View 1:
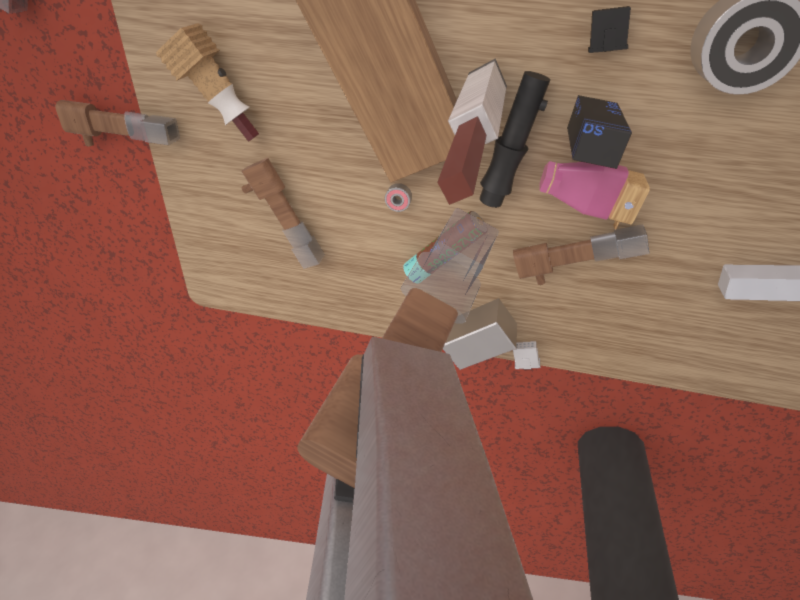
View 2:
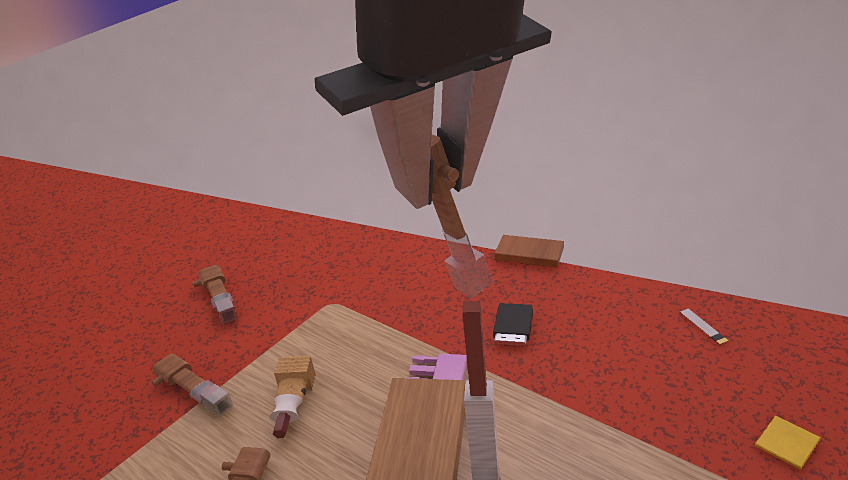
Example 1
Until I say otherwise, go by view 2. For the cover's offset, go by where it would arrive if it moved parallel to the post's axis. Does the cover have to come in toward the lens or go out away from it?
out

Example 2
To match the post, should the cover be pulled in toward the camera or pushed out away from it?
Pushed out

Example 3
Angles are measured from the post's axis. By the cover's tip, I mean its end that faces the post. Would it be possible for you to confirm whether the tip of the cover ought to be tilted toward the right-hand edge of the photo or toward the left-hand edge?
It ought to be tilted toward the left-hand edge.

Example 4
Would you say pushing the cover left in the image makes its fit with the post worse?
No

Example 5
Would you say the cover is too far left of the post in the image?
No
